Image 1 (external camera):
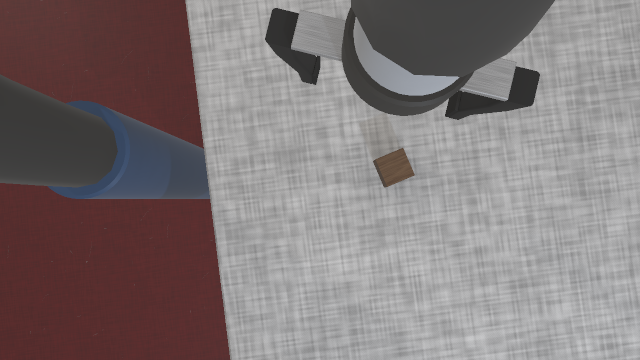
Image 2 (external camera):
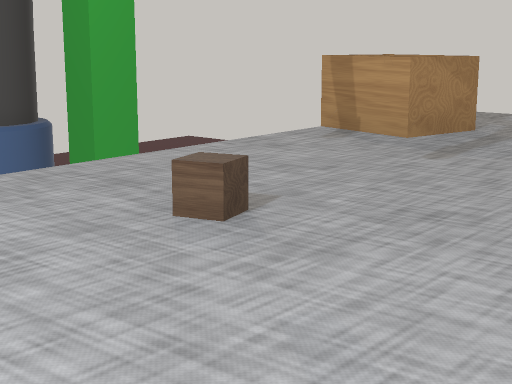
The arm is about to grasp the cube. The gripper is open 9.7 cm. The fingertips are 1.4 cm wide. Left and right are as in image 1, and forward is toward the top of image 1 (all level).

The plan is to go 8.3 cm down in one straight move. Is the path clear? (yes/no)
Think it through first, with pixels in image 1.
Path of the gripper's tip: [382, 91] to [372, 109]
Height above the table: 11.9 cm to 3.5 cm
Nothing is in the way.
Answer: yes
